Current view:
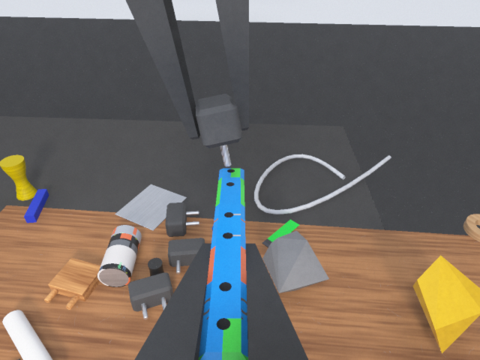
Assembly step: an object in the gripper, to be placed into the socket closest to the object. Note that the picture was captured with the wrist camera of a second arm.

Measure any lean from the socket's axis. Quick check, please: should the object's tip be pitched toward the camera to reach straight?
No
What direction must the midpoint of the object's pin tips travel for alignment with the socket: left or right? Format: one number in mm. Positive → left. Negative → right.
-2.5
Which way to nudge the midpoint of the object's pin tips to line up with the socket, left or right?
Right
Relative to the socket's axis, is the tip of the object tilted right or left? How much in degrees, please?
Right, 10.3°
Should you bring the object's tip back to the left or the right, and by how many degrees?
The left, 10.3°
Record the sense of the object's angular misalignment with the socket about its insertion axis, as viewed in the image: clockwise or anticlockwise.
anticlockwise
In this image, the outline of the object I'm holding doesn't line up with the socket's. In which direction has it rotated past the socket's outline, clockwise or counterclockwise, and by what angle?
Counterclockwise, 7.7°.
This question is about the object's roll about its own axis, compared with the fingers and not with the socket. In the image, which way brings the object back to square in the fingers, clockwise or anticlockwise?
clockwise
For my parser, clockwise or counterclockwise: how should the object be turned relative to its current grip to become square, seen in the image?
clockwise
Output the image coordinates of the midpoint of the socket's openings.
(230, 177)
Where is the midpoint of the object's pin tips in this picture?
(226, 160)
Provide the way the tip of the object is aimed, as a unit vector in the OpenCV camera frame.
[0.18, 0.90, 0.41]
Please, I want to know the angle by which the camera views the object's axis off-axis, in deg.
69.6°
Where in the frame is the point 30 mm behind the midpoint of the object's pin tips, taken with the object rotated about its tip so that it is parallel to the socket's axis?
(225, 116)
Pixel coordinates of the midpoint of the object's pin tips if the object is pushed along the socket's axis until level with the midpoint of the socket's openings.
(227, 177)
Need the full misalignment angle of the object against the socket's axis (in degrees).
11.3°
